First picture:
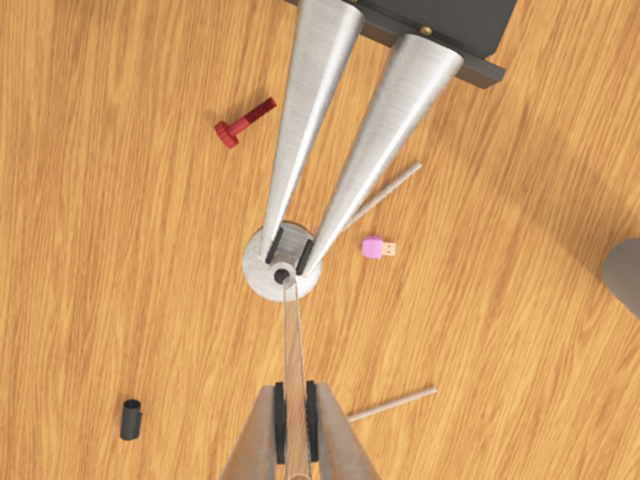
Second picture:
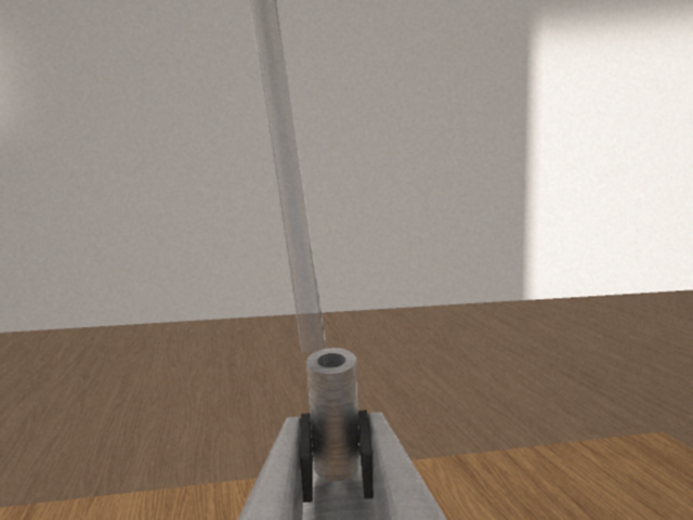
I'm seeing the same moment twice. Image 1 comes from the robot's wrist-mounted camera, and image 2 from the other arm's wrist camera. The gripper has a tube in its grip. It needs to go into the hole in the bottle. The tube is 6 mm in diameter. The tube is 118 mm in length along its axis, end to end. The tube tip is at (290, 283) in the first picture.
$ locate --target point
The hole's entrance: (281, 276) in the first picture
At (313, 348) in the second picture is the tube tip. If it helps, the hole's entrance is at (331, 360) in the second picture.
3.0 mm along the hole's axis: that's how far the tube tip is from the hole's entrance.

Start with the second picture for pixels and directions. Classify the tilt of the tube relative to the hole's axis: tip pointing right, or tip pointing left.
right
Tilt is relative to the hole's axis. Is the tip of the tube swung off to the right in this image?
Yes.
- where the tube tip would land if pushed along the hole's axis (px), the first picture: (290, 282)
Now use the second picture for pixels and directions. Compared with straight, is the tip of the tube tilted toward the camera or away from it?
The tip is tilted 11° toward the camera.
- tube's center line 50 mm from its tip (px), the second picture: (283, 138)
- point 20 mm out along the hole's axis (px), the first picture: (281, 285)
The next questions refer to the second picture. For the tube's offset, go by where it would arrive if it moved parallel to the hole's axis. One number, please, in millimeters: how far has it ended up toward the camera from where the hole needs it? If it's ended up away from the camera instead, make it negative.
-1 mm
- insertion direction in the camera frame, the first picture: [-0.06, -0.10, 0.99]
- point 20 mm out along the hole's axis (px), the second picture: (327, 284)
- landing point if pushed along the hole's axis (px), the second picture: (314, 359)
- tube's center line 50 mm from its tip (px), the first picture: (292, 340)
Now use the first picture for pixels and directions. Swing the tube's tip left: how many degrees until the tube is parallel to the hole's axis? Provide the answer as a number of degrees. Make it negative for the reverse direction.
-1
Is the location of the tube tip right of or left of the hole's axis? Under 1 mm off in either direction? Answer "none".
right
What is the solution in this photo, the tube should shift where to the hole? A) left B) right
A
